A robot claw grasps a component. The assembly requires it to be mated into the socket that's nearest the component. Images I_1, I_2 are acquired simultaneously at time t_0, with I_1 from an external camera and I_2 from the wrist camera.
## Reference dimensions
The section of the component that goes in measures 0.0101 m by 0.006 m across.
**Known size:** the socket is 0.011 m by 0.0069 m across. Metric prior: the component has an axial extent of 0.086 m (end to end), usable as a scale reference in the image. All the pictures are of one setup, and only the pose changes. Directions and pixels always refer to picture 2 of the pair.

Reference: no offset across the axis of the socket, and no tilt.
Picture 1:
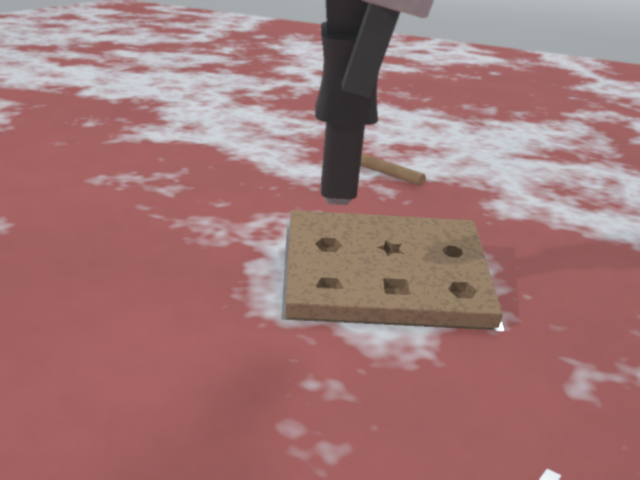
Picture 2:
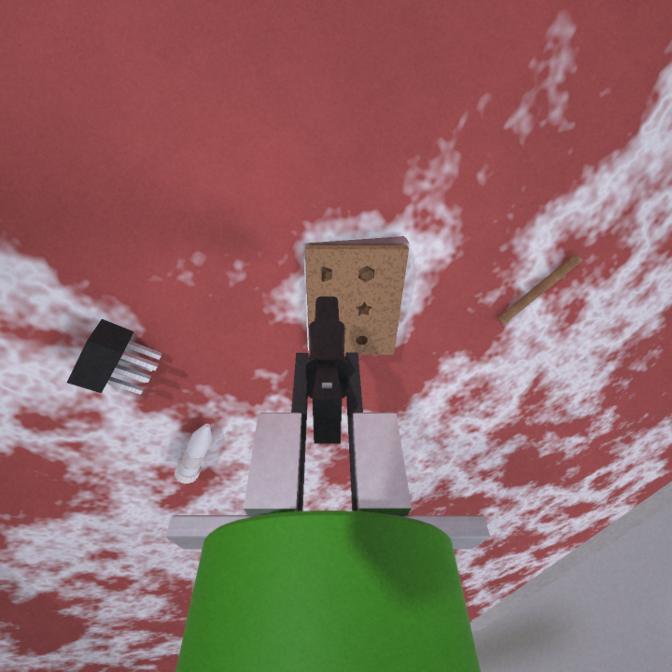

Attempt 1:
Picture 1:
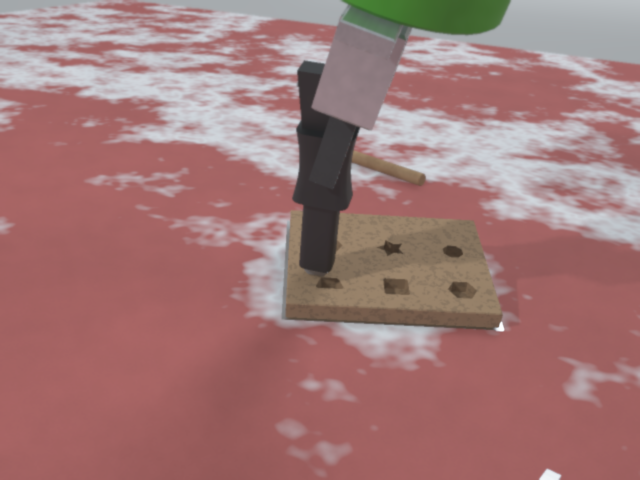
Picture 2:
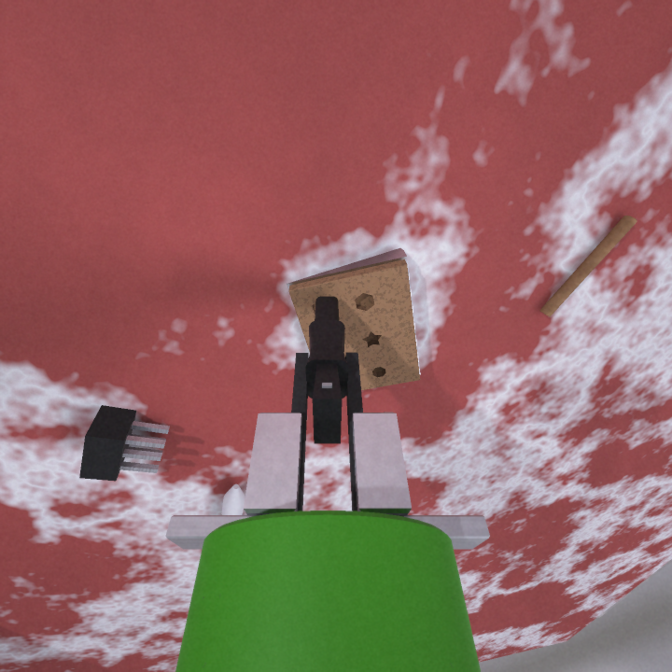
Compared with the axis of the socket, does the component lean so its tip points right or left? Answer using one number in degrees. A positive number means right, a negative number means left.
0
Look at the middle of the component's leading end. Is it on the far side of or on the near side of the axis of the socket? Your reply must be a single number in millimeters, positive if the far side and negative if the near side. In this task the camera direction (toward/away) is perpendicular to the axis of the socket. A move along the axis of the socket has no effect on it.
-6.5
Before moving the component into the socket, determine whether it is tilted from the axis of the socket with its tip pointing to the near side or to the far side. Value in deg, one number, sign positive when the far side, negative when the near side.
0
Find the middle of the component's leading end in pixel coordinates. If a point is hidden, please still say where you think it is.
(326, 302)
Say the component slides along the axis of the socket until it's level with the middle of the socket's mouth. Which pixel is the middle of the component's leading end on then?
(326, 301)
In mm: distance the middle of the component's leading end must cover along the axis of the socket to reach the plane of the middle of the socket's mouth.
1.0 mm

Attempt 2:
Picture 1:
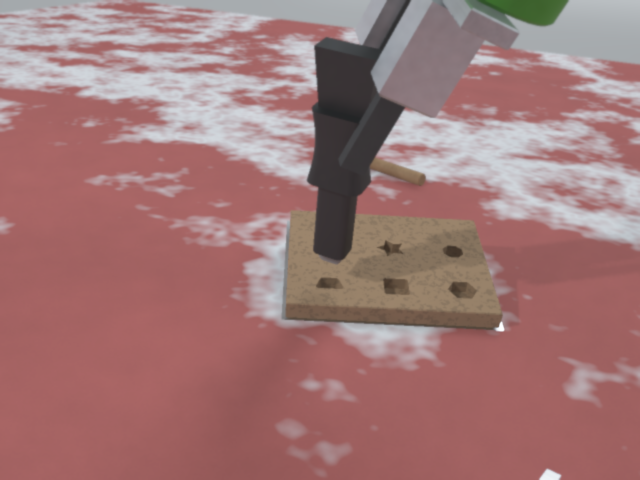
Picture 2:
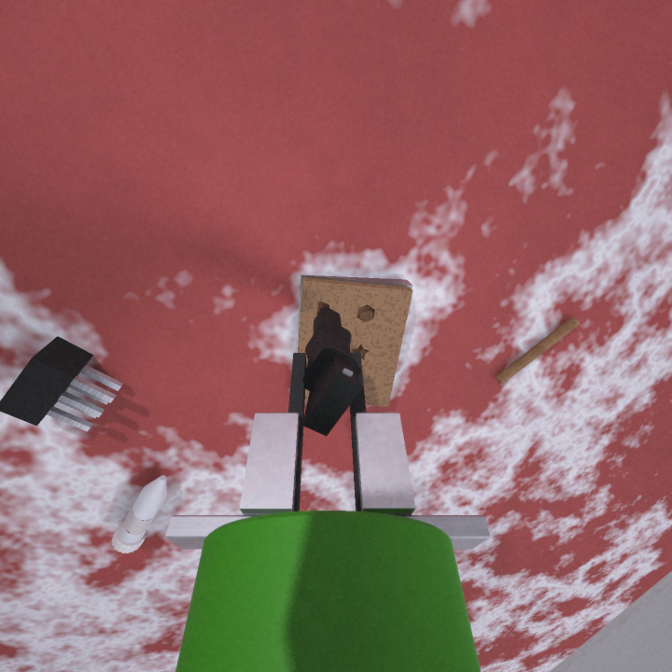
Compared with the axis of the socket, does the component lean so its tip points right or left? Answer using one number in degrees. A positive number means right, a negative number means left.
0
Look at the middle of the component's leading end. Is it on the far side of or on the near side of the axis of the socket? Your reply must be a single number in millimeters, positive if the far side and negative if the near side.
0.2
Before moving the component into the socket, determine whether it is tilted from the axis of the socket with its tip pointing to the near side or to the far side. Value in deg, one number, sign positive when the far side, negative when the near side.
0
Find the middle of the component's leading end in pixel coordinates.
(326, 316)
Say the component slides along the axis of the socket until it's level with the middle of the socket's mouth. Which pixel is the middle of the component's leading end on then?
(326, 310)
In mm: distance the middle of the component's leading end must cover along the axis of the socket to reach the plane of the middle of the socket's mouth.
10.5 mm
